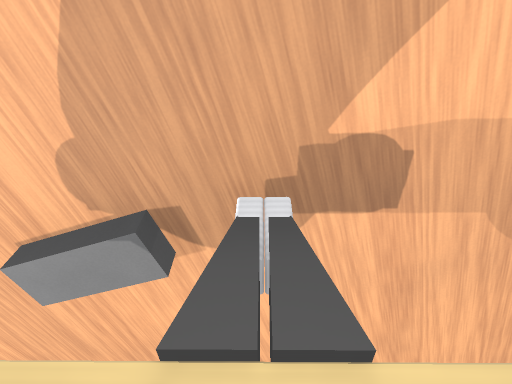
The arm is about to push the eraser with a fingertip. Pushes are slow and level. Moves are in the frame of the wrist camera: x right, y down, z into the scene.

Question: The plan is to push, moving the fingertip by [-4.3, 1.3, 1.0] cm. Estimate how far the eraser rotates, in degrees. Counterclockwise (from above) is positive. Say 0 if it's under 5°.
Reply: 0
